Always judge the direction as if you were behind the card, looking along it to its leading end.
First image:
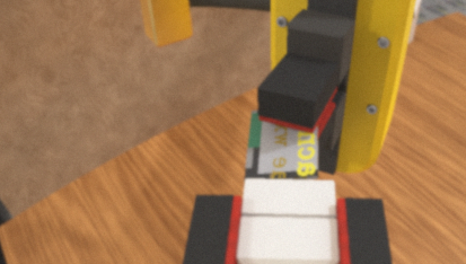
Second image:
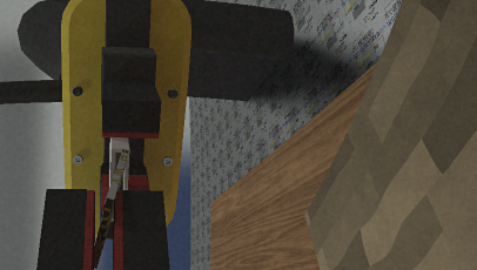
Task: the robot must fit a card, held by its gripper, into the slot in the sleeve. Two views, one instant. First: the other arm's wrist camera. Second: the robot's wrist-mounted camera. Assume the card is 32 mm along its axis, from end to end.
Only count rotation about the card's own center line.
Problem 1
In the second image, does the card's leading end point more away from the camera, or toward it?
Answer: away

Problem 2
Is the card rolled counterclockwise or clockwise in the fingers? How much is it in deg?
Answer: 10.5° clockwise

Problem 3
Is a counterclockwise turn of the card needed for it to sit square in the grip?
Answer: yes
